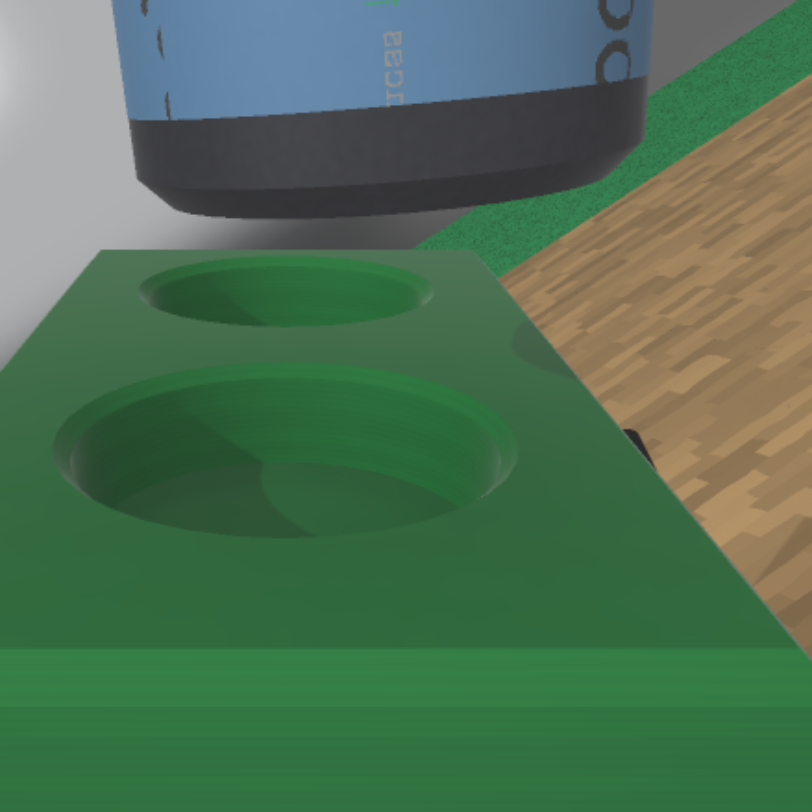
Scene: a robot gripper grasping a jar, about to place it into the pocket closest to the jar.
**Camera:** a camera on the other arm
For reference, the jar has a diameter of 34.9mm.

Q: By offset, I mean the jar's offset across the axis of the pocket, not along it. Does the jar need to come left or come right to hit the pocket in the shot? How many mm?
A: Left, 7 mm
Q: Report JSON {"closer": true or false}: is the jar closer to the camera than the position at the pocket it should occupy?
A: {"closer": true}
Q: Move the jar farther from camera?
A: Yes
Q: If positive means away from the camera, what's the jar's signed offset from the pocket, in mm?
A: -5 mm
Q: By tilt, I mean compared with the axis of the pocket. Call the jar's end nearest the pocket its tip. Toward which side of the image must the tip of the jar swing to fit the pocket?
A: Left
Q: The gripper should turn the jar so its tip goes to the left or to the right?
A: So the tip goes to the left.
